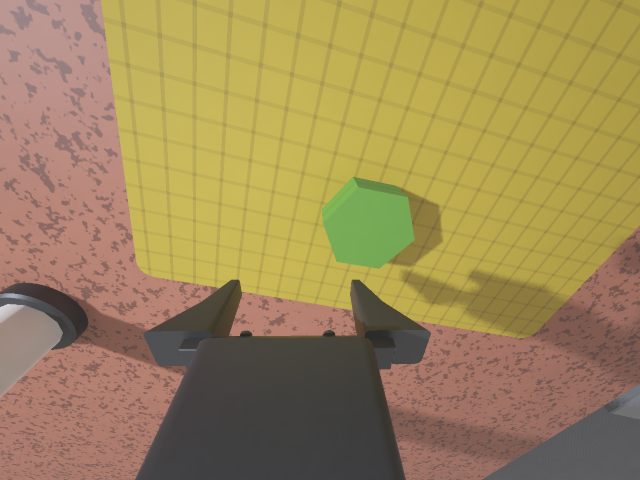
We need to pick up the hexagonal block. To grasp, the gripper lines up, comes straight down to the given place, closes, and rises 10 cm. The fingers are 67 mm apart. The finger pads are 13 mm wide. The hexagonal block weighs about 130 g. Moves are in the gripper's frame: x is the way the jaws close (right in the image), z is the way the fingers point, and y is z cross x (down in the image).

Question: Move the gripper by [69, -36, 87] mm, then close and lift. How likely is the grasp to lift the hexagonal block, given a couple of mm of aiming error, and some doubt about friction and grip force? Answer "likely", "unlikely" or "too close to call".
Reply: unlikely

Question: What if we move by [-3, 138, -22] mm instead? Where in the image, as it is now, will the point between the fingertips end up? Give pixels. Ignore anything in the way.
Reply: [295, 438]

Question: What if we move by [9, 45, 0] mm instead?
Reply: [310, 336]
